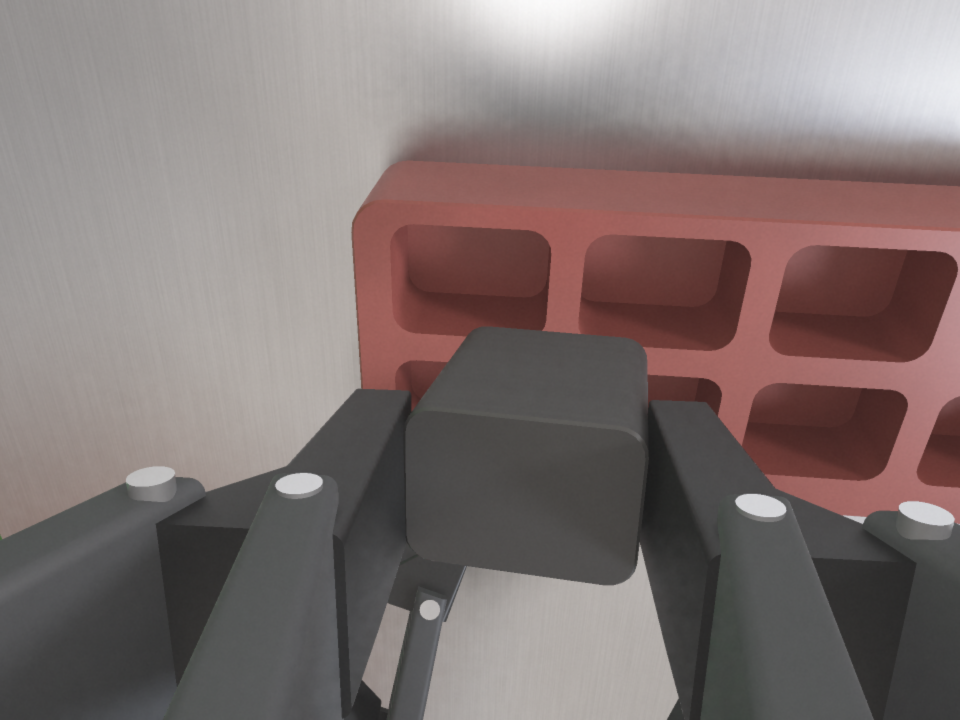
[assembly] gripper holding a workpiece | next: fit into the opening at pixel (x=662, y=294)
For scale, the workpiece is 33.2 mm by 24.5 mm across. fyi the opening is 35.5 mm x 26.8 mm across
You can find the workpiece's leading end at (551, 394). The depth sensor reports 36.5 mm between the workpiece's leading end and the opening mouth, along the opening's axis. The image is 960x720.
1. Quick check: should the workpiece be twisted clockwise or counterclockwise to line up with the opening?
clockwise

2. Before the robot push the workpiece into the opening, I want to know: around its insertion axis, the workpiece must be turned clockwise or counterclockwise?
Clockwise

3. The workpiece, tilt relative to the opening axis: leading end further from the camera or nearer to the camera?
Further

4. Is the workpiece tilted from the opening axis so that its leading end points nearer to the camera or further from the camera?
Further

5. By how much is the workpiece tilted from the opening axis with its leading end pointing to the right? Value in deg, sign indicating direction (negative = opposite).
5

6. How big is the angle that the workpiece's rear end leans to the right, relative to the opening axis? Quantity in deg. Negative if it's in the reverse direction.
-5
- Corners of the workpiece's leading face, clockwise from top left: (467, 326), (647, 341), (634, 461), (465, 442)
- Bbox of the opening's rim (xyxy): [576, 233, 756, 352]
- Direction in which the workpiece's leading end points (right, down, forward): [0.20, -0.32, 0.92]
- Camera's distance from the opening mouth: 17.3 cm
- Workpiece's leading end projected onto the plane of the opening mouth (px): (551, 307)
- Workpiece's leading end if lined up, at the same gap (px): (687, 381)
